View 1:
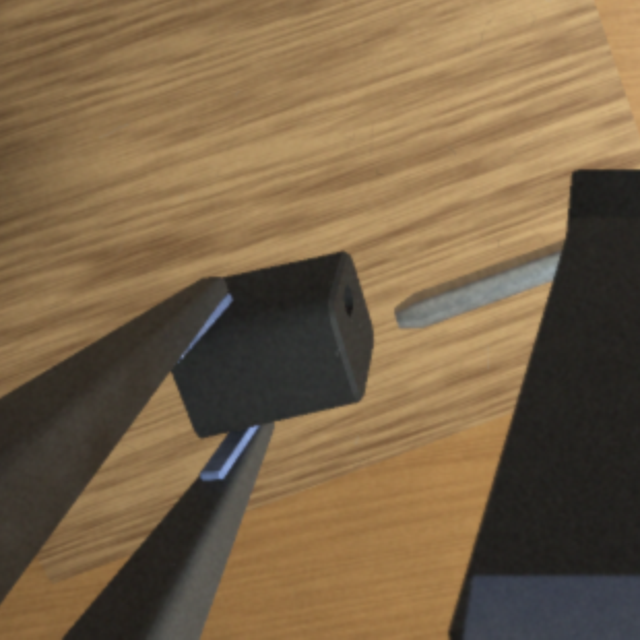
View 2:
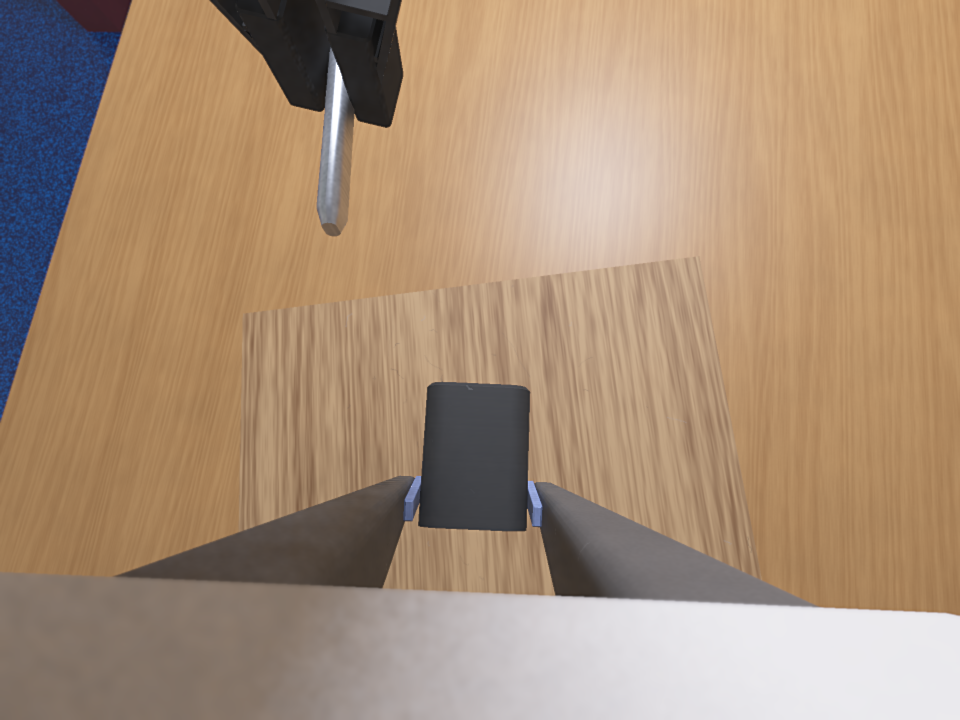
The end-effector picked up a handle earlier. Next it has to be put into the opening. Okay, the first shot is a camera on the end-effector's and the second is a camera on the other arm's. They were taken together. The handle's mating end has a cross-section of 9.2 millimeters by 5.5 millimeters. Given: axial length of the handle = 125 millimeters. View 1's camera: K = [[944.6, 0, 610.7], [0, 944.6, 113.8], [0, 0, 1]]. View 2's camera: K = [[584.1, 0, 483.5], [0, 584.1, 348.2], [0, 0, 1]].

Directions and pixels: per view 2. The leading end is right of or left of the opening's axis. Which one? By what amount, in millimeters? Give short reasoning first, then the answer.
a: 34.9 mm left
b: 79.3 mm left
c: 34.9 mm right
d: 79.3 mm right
Leading end at [331, 229], opening at [456, 390]
Gap along the axis ≈ 24.3 mm
Pushed straight in, it lands at [319, 338]
Its miss has a component of 134.6 px left
Scale that way ≈ 3.86 px/mm
Offset = 134.6 / 3.86 = 34.9 mm
Answer: a
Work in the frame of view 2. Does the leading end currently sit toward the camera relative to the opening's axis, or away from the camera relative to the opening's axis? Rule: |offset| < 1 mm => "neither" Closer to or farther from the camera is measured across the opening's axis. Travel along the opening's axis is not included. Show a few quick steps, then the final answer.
View 2: leading end at [331, 229], opening at [456, 390]
View 1: leading end at [397, 318], opening at [348, 300]
Let g be the gap along the axis, d the offset away from view 2's camera, and s the offset to the right in view 2
s ≈ -34.9 mm
In view 2 it looks 33.5 mm out along the axis: 0.99 g - 0.15 d - 0.01 s = 33.5
In view 1 it looks 5.2 mm across the axis (down is positive): -0.57 d + 0.82 s = 5.2
Solving: g = 24.5 mm, d = -59.3 mm
Answer: toward
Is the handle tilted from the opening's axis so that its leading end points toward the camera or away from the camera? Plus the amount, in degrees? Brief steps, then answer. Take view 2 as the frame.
Leading end at [331, 229]
30 mm back along its center line: [339, 120]
If it were straight, that would be at [344, 108]
The difference has a component of 11.6 px away from the camera
At about 2.62 px/mm, that's 11.6 / 2.62 = 4.4 mm
Its rear end leans asin(4.4 / 30) = 8° that way, so its leading end points toward the camera
Answer: toward, 8°
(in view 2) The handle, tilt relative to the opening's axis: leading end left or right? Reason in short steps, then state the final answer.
Leading end at [331, 229]
30 mm back along its center line: [339, 120]
If it were straight, that would be at [344, 108]
The difference has a component of 6.8 px left
At about 4.43 px/mm, that's 6.8 / 4.43 = 1.5 mm
Its rear end leans asin(1.5 / 30) = 3° that way, so its leading end points right
Answer: right
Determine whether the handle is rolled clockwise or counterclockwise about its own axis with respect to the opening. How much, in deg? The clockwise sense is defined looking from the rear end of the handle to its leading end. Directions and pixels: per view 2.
clockwise, 6°
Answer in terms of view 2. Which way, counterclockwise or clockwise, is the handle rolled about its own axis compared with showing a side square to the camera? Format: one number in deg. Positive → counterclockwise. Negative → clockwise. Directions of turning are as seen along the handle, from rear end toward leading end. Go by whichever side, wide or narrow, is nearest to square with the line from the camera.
-21
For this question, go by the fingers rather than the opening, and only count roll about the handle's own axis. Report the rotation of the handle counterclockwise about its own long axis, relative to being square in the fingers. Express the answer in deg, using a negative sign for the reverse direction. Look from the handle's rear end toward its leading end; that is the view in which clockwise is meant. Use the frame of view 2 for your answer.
-12
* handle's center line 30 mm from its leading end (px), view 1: [547, 264]
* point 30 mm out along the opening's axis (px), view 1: [462, 275]
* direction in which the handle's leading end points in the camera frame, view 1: [-0.93, 0.31, -0.18]
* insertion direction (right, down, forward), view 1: [-0.98, 0.21, -0.07]
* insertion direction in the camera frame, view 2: [-0.04, 0.97, -0.22]
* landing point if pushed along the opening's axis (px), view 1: [268, 347]
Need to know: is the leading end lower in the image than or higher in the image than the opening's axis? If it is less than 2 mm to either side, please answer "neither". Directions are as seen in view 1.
lower
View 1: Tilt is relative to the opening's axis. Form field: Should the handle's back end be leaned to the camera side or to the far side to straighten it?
The back end should be leaned 5° to the camera side.
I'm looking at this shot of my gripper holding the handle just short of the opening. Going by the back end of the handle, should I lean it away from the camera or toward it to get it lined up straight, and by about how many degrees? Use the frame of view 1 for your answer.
Toward the camera, 5°
